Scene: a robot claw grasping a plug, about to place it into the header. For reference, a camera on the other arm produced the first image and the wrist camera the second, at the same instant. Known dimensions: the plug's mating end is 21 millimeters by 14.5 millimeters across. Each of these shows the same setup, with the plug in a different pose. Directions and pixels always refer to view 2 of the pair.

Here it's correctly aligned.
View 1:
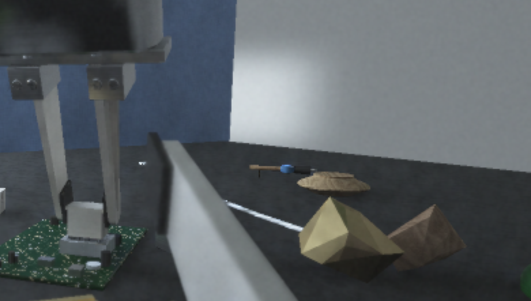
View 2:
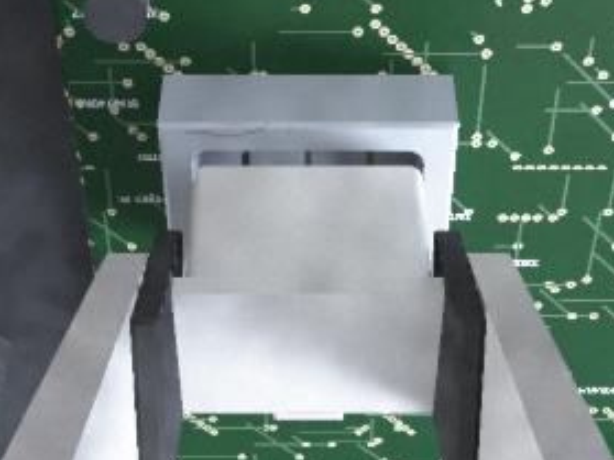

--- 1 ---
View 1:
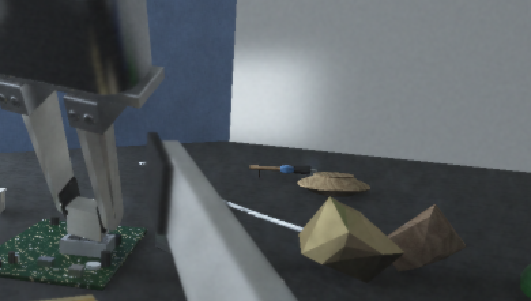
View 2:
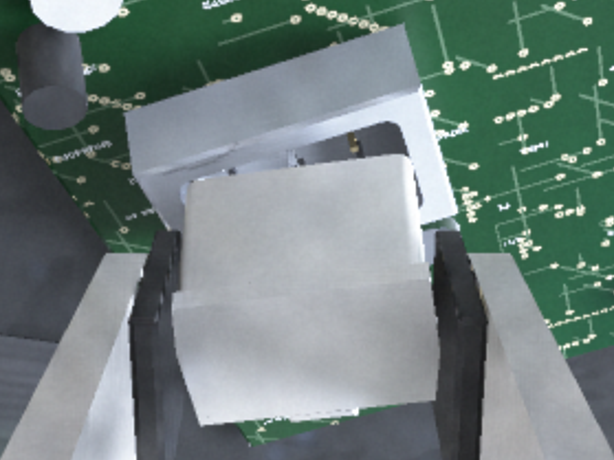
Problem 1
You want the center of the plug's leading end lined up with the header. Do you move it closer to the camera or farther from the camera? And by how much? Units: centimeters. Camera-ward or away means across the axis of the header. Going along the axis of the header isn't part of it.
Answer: 0.00 cm

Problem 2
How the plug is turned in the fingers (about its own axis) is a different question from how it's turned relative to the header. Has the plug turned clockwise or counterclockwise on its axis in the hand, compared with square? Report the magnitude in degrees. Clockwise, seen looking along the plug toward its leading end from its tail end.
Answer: counterclockwise, 9.4°

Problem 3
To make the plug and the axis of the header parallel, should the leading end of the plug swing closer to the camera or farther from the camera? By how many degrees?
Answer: closer, 13.9°

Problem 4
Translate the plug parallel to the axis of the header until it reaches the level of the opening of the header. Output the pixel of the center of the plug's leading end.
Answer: [303, 198]

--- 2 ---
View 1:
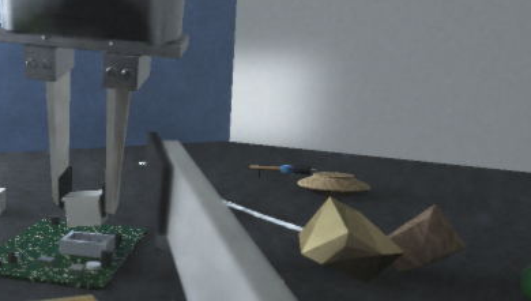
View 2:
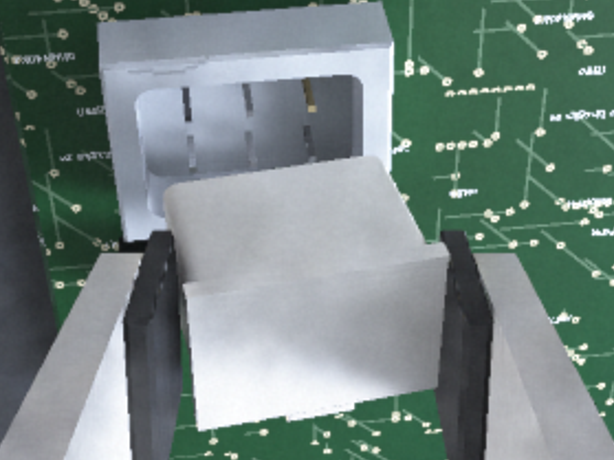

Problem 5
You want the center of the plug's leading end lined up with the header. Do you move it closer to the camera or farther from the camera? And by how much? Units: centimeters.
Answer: closer, 0.46 cm

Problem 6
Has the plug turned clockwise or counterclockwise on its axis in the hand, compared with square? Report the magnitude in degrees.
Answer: counterclockwise, 0.7°

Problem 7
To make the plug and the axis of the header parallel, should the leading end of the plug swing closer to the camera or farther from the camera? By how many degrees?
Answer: closer, 2.1°

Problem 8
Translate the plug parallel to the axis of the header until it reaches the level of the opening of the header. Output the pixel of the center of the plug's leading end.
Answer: [268, 184]

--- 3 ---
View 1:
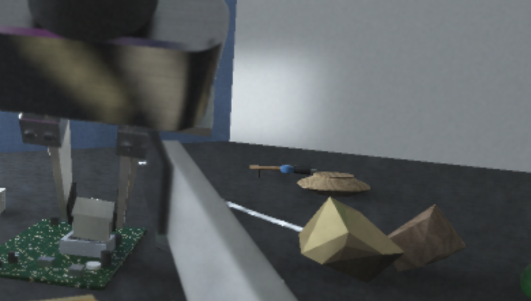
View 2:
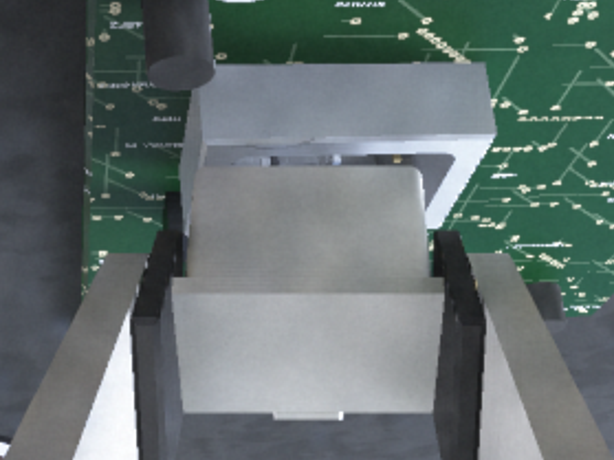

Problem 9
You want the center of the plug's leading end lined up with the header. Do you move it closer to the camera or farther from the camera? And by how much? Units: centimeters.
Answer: farther, 0.21 cm

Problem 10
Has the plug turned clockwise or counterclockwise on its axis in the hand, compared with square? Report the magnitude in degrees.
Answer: 0.0°

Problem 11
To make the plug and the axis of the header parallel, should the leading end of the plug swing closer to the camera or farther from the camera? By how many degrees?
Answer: closer, 25.6°

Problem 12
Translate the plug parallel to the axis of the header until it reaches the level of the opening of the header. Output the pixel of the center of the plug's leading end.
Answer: [303, 185]

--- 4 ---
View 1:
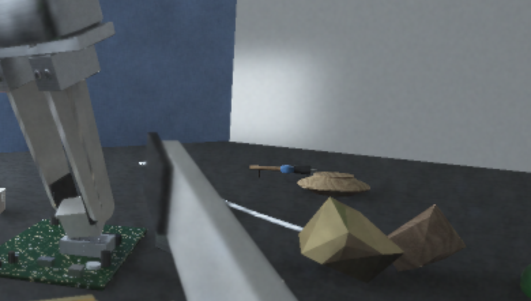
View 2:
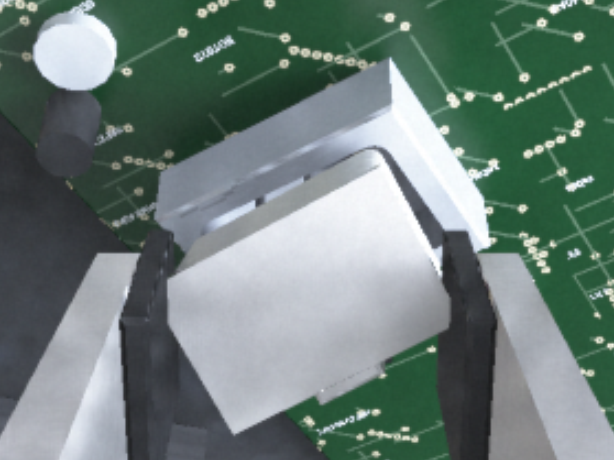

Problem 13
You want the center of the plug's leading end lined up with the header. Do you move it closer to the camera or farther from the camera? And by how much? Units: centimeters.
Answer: farther, 0.17 cm

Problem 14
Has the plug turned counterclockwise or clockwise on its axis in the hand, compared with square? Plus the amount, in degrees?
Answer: counterclockwise, 28.7°

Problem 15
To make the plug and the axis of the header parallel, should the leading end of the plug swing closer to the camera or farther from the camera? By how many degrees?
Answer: closer, 29.4°

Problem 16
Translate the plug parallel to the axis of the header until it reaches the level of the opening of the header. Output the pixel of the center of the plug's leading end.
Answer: [315, 222]
